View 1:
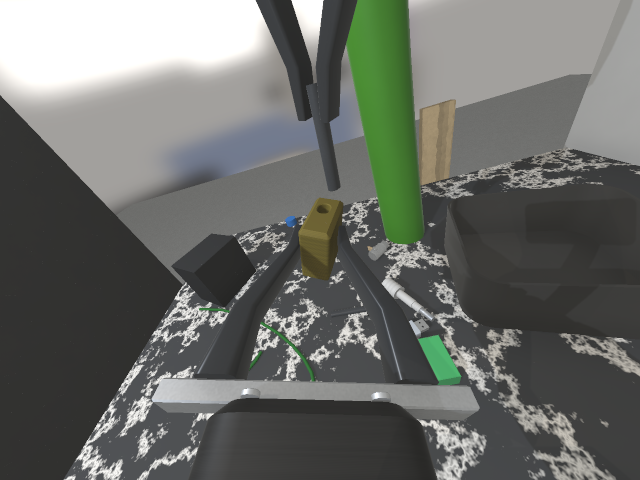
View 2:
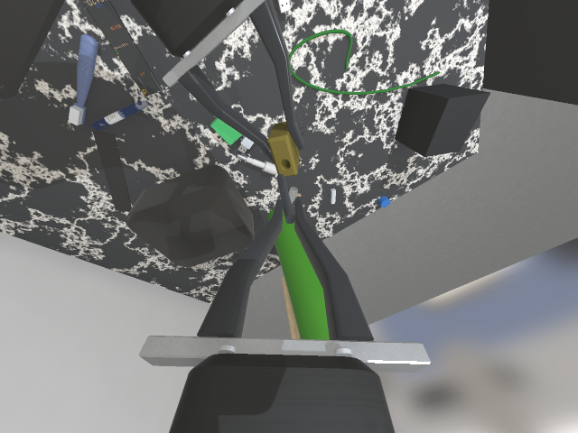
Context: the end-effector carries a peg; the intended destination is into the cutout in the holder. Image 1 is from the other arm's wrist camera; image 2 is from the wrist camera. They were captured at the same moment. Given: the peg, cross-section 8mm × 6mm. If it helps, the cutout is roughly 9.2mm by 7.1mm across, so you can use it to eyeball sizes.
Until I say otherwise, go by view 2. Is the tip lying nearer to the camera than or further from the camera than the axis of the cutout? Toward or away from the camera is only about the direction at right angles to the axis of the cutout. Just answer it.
further

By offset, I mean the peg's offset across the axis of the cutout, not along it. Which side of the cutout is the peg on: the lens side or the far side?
the far side

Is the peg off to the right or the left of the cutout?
It's off to the left.

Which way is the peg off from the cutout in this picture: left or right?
left

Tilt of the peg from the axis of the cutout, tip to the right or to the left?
left

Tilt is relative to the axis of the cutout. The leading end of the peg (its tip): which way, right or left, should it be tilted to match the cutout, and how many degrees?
Right, 14°
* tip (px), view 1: (334, 188)
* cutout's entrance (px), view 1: (323, 208)
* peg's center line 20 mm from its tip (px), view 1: (327, 150)
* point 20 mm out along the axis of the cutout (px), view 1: (324, 175)
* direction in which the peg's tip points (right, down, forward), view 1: [0.22, 0.80, 0.56]
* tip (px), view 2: (280, 178)
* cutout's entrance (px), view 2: (285, 164)
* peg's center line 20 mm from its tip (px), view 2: (284, 193)
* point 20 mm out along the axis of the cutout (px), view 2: (282, 178)
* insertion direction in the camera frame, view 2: [0.09, -0.68, 0.72]
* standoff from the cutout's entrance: 10.5 mm
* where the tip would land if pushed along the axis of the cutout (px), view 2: (282, 171)
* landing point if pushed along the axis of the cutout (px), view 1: (333, 204)
